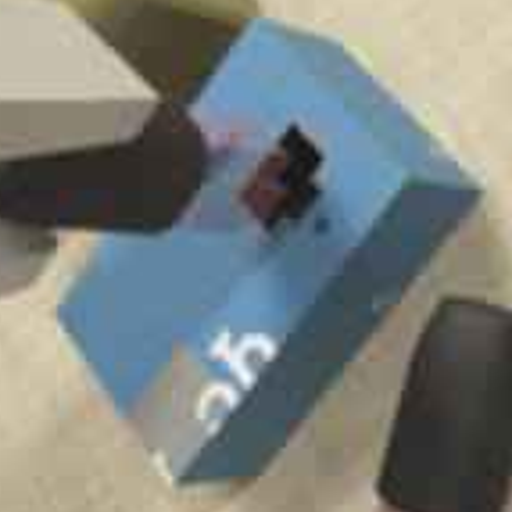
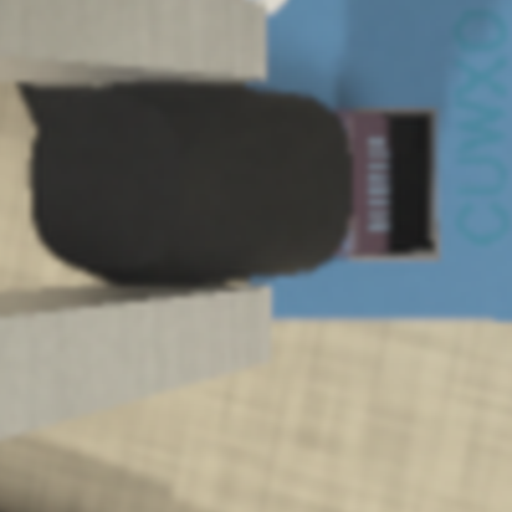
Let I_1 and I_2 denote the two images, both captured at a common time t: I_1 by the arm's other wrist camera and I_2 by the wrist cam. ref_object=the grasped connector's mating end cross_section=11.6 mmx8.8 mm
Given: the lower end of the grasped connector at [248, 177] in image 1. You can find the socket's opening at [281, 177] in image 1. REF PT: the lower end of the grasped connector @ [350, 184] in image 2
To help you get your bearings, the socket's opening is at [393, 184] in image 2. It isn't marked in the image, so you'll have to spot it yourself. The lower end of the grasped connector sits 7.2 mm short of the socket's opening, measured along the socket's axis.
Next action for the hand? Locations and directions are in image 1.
Shift the grasped connector 0.6 mm toward the top of the picture and 0.9 mm further from the camera. Then guide it straight in.
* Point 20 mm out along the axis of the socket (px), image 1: [167, 159]
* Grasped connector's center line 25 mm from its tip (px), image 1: [89, 155]
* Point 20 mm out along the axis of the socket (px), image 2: [297, 185]
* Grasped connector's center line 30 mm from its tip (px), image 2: [176, 184]
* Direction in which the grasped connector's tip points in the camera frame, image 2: [0.28, -0.01, 0.96]
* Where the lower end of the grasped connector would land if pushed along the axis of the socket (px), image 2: [382, 184]
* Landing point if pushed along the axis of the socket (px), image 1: [286, 183]

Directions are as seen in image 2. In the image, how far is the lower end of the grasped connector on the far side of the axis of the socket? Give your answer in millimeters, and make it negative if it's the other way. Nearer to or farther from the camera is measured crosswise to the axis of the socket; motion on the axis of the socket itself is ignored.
1.0

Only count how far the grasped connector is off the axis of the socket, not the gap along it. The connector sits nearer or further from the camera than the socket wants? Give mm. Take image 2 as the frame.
Further, 1.0 mm.
